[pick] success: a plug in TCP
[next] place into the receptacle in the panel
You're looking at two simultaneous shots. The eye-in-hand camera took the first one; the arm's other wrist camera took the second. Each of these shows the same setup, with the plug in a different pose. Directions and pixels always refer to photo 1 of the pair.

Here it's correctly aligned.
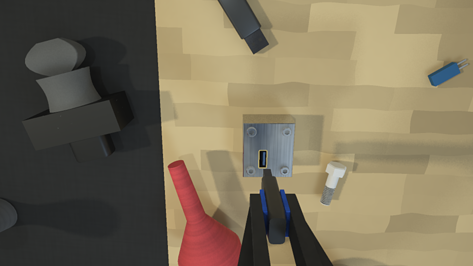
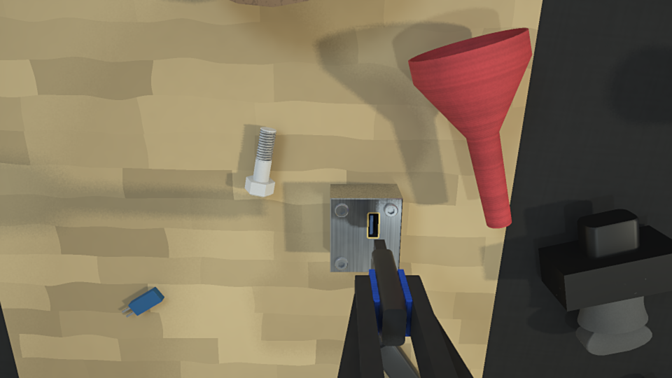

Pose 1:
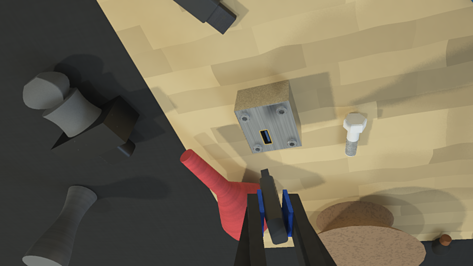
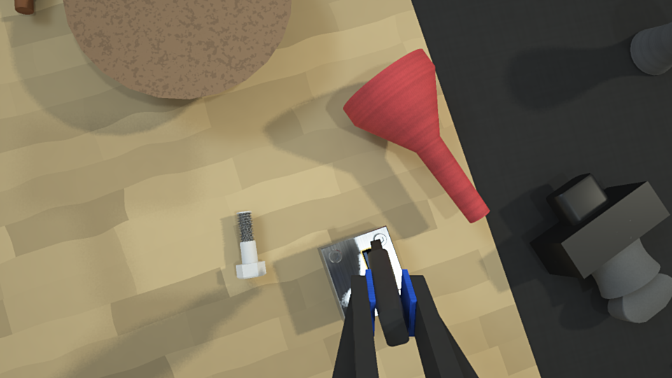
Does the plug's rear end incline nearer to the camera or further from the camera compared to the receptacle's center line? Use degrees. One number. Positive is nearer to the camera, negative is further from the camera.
25
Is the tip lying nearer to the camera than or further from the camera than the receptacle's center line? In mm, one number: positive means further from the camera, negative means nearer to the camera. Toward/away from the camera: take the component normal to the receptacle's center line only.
5
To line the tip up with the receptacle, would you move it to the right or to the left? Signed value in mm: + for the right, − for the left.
-2
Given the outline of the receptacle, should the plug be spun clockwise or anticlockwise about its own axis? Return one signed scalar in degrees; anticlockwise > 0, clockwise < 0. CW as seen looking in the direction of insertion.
1
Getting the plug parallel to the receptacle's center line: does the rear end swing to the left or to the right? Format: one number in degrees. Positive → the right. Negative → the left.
-7
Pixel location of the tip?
[266, 177]
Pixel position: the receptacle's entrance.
[266, 137]
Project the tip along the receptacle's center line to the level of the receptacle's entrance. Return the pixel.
[268, 143]
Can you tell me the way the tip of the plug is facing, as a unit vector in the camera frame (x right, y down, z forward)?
[0.00, -0.33, 0.94]

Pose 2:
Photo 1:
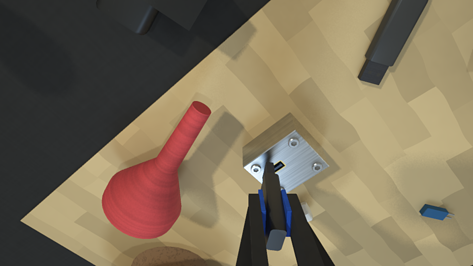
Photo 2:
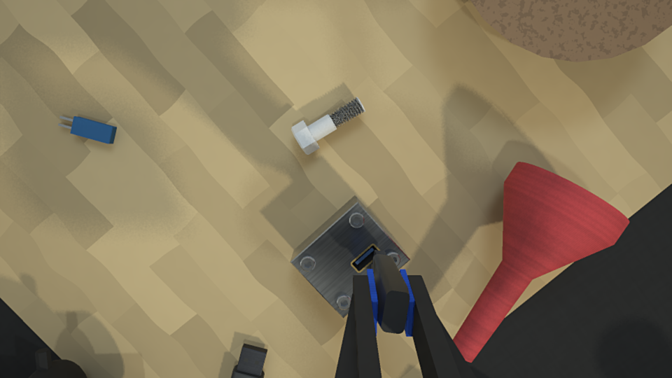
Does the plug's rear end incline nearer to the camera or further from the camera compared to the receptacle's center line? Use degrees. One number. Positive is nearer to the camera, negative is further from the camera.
1
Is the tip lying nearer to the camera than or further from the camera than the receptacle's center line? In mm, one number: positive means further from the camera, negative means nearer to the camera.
-2
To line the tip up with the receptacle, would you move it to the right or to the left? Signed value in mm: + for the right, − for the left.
4
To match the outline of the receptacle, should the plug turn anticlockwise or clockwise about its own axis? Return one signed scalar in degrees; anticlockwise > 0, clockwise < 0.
-39
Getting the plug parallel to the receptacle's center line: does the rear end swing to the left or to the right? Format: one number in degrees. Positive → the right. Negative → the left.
0
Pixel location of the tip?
[267, 170]
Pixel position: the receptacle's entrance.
[274, 168]
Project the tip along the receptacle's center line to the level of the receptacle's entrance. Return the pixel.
[267, 166]
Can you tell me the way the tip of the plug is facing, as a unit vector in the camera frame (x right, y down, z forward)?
[0.01, -0.51, 0.86]

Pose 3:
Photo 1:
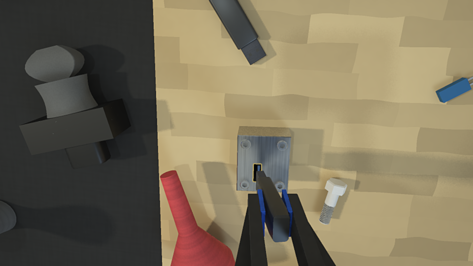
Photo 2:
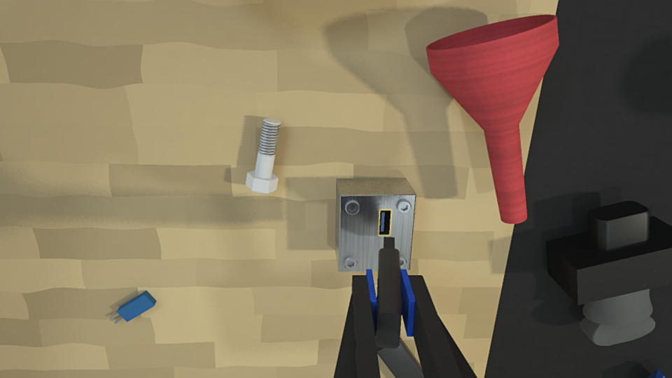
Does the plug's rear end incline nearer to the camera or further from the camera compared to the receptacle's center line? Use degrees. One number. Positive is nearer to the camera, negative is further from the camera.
1
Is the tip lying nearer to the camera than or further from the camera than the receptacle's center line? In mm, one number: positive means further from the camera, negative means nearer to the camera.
-4
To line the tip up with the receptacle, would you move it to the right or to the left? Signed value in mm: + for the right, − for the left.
-2
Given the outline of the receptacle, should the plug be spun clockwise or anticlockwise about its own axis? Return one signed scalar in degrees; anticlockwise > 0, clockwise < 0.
-1
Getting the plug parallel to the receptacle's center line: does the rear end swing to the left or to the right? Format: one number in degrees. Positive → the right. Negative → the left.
-10
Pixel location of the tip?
[259, 180]
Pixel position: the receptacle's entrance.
[257, 172]
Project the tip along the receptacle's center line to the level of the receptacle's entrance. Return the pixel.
[259, 167]
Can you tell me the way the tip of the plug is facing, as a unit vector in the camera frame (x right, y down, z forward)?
[-0.11, -0.28, 0.95]

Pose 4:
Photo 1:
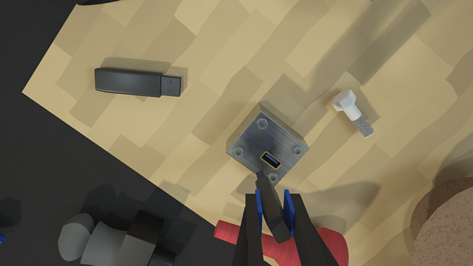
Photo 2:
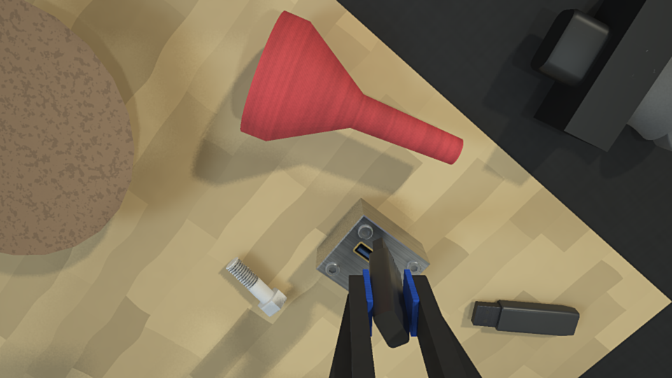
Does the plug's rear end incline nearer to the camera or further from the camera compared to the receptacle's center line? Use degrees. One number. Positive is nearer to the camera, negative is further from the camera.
1
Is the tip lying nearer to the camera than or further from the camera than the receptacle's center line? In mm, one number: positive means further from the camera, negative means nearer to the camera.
6
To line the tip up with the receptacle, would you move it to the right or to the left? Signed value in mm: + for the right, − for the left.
7
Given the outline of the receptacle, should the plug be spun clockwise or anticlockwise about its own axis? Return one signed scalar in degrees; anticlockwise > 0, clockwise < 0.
24
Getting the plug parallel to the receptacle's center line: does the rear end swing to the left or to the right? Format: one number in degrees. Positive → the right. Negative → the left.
-3
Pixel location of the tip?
[263, 179]
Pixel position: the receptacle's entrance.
[271, 160]
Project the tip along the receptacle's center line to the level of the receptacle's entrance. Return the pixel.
[262, 171]
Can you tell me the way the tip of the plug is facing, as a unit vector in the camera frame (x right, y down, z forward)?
[-0.05, -0.30, 0.95]

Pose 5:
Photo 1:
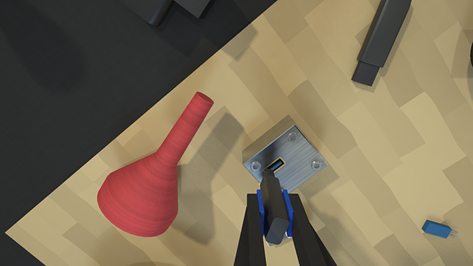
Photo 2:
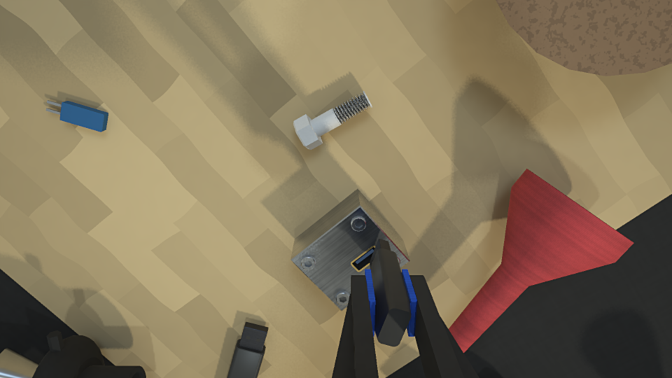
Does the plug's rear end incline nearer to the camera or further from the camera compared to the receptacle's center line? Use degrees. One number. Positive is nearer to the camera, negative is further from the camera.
0
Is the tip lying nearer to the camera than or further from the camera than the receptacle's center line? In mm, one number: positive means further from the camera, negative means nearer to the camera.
4
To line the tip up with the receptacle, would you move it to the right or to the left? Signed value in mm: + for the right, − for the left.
6
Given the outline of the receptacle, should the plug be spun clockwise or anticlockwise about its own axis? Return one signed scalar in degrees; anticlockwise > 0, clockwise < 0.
-32
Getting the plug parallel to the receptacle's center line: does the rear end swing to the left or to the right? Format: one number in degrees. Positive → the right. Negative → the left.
0
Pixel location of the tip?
[266, 177]
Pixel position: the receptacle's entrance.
[274, 166]
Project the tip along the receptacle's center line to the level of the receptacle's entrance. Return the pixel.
[265, 174]
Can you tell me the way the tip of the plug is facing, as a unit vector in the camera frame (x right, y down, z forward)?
[0.00, -0.33, 0.94]
